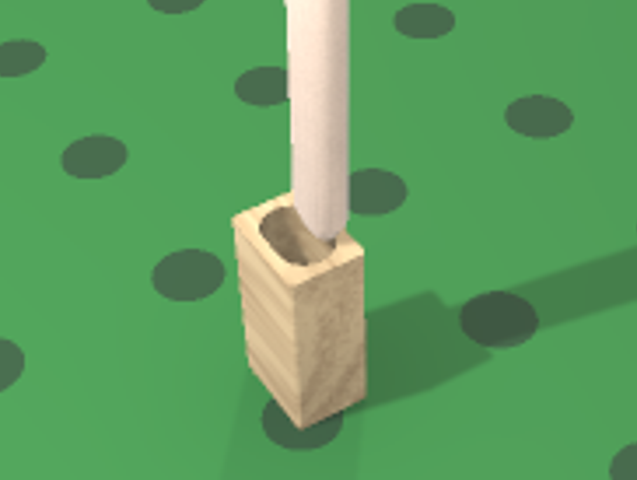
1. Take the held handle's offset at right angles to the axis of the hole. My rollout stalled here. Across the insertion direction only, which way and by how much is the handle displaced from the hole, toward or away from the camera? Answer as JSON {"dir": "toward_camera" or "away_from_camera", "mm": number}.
{"dir": "away_from_camera", "mm": 1.5}

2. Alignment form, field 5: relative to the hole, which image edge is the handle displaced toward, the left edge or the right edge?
Right edge

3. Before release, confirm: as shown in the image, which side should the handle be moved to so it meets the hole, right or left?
Left
